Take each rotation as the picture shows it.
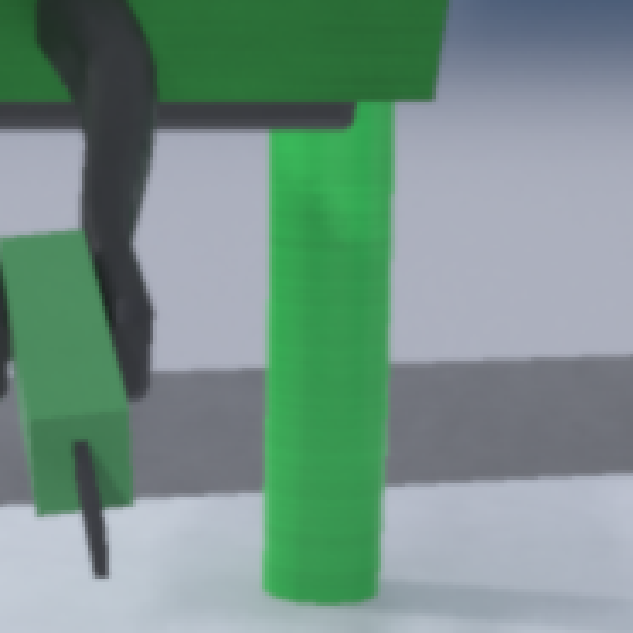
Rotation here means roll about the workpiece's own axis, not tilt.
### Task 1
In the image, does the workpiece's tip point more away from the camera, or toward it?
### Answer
toward

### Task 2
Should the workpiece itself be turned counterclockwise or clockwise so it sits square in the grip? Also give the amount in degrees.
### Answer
clockwise, 6°
